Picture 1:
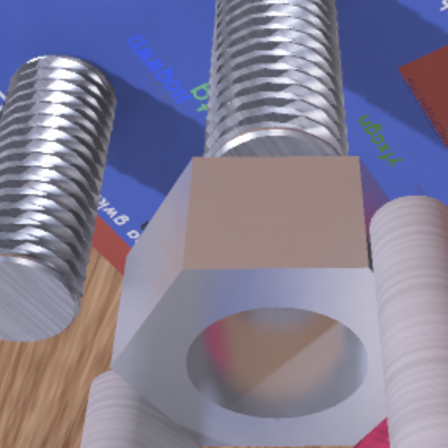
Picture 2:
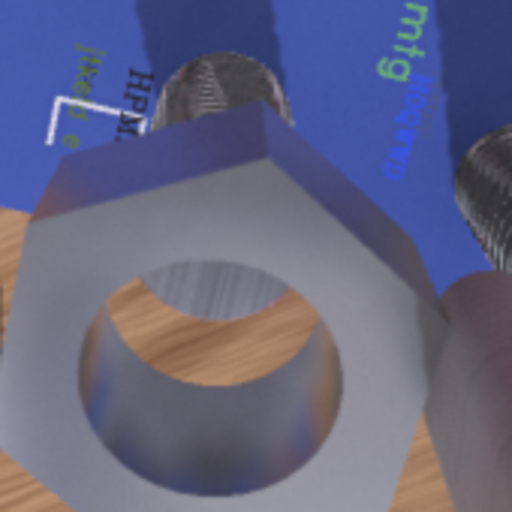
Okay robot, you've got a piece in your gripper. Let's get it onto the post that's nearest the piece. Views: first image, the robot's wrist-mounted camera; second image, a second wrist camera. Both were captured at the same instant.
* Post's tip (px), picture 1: (276, 188)
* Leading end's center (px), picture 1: (277, 253)
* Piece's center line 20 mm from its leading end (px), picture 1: (277, 363)
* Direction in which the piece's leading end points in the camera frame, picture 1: [0.00, -0.70, 0.72]
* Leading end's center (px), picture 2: (213, 287)
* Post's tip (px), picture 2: (217, 239)
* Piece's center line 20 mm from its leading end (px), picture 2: (208, 380)
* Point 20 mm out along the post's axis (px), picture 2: (213, 311)
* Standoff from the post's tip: 14.2 mm
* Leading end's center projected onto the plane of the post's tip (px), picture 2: (216, 239)
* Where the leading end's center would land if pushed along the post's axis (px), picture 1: (276, 188)

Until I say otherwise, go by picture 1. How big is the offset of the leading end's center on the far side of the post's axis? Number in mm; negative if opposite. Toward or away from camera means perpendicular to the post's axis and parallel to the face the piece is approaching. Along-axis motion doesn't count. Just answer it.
-0.1

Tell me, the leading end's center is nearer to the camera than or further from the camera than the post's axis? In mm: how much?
Nearer, 0.1 mm
